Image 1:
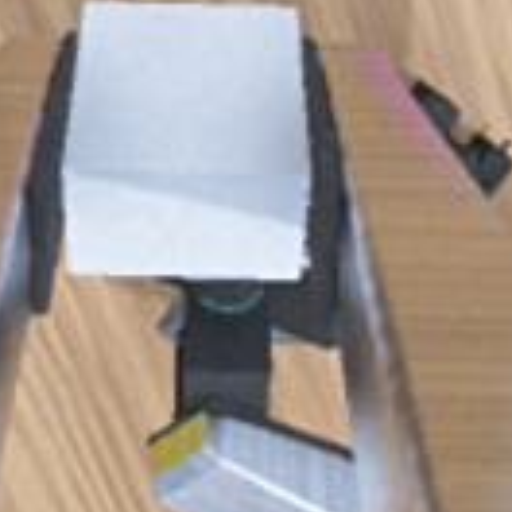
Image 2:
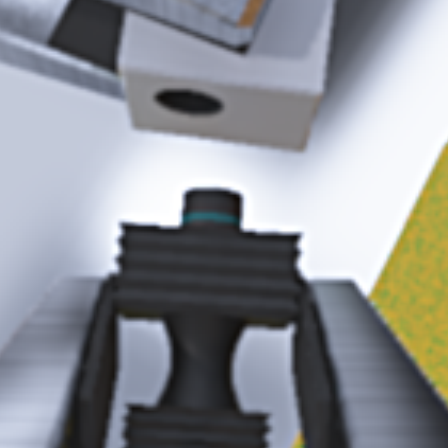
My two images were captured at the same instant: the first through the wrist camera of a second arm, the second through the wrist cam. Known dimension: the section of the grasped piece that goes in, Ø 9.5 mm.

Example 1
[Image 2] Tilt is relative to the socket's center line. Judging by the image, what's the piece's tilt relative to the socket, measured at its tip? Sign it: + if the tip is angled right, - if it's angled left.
-4°

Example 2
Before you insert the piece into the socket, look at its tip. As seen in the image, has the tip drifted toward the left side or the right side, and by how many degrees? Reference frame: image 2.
The left side, 4 degrees

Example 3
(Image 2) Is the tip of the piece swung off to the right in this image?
No.

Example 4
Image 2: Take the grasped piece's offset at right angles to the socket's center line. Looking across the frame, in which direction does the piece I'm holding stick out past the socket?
To the right.

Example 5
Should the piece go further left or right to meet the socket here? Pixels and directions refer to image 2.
left

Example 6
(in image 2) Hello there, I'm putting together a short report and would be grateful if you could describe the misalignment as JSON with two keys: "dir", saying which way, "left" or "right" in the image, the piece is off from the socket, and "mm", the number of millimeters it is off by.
{"dir": "right", "mm": 6}

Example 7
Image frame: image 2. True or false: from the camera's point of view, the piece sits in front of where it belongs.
True

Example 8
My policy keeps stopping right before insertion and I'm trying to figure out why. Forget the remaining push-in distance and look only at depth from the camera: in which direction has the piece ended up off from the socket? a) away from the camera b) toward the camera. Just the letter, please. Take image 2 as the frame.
b

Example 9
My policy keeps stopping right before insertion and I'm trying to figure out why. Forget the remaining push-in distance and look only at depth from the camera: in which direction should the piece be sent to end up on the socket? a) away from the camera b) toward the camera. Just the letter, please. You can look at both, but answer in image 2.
a
